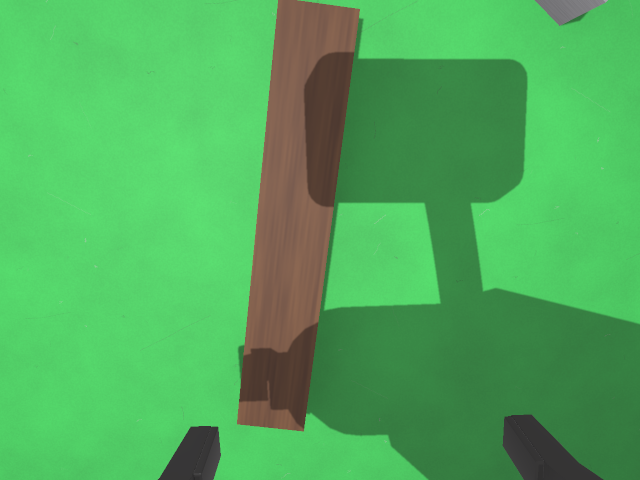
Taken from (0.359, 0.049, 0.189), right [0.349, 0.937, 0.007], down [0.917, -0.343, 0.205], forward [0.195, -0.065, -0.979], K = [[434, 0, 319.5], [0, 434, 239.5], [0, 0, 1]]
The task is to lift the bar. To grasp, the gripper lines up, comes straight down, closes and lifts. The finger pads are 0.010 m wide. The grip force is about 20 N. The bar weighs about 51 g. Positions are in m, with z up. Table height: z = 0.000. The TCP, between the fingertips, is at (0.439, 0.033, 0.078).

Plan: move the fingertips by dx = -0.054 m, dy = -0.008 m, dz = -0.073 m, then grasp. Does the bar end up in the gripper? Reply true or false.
true
